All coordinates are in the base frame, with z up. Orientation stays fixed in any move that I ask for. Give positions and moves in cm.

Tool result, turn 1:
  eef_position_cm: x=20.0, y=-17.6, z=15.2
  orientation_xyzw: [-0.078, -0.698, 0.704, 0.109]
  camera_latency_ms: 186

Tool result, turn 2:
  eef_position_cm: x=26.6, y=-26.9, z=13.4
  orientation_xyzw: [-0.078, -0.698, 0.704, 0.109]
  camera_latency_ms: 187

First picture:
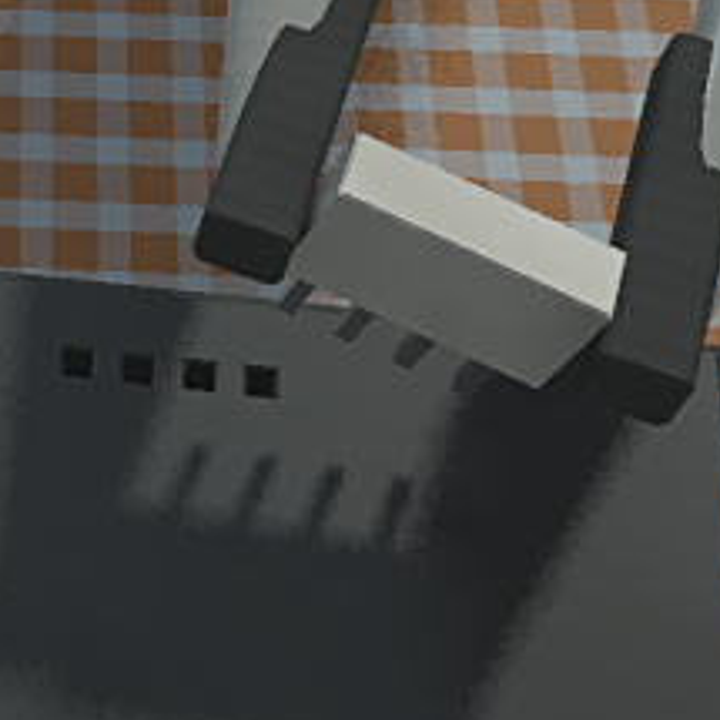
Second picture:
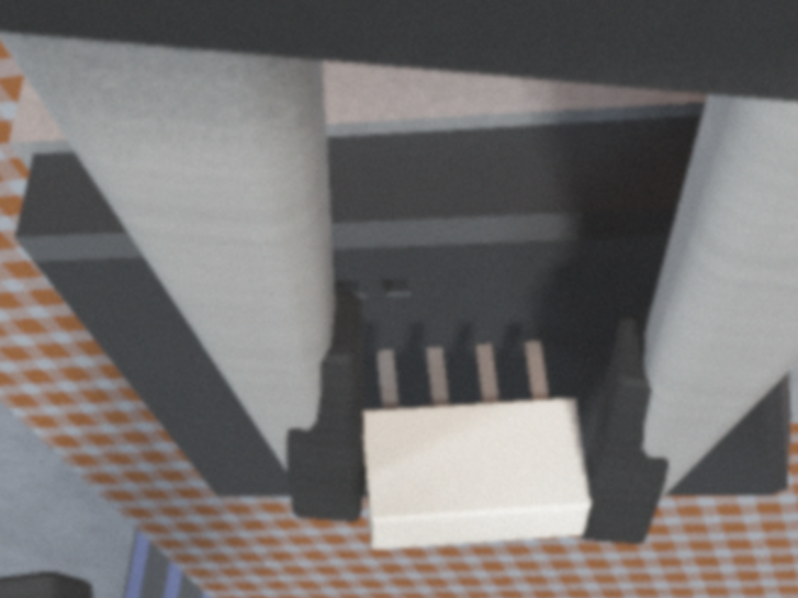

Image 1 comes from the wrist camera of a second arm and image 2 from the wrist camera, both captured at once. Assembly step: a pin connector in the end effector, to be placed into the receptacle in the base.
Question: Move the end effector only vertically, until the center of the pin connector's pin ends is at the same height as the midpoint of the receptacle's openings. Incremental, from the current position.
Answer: x=0.0, y=0.0, z=-0.8

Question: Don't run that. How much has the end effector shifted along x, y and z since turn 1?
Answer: x=6.6, y=-9.3, z=-1.8

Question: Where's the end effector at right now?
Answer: x=26.6, y=-26.9, z=13.4

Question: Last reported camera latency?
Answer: 187 ms
